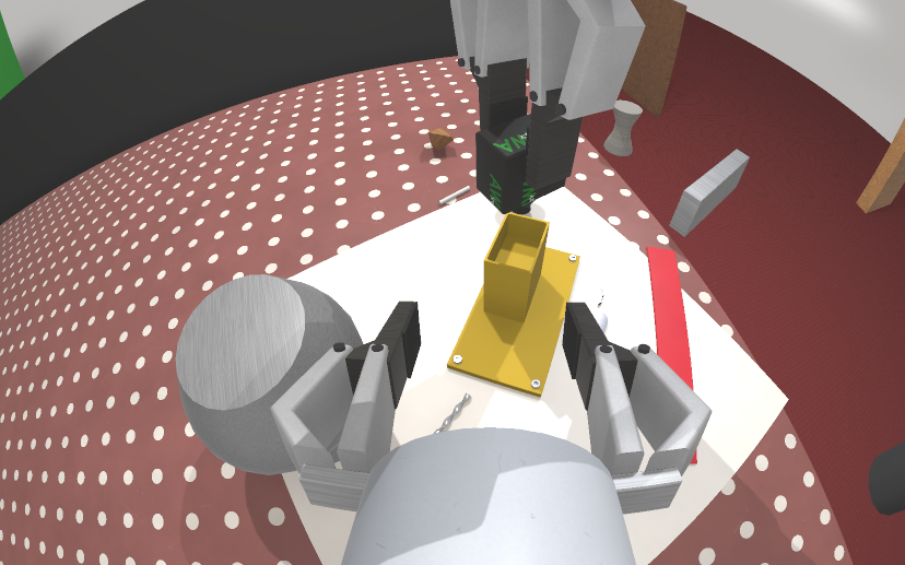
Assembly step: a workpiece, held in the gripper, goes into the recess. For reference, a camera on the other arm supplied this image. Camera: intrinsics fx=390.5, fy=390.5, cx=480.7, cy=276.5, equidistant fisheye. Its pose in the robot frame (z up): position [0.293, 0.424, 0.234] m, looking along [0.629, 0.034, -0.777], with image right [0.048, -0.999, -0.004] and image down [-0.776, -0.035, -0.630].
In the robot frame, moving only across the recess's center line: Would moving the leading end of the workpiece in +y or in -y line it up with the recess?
-y

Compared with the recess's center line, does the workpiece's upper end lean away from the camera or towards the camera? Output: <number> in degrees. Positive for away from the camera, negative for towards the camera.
-3

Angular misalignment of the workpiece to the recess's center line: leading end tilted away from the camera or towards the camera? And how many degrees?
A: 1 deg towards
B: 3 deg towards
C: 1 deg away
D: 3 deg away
D

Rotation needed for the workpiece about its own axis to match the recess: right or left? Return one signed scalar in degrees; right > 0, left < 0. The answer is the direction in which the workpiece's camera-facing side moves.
36

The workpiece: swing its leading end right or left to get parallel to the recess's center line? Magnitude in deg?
right, 1 deg

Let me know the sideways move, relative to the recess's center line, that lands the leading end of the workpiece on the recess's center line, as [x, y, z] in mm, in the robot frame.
[0.0, -1.2, 0.0]

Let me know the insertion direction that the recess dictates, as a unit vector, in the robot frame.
[0.00, 0.00, -1.00]

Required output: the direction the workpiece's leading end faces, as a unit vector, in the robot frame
[0.06, 0.00, -1.00]
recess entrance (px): (518, 240)
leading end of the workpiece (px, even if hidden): (521, 187)
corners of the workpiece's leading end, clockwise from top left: (477, 188), (535, 163), (563, 186), (503, 214)
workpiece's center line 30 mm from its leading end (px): (525, 142)
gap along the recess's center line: 41.1 mm
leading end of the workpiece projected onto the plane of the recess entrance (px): (516, 240)
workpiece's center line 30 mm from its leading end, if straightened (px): (524, 140)
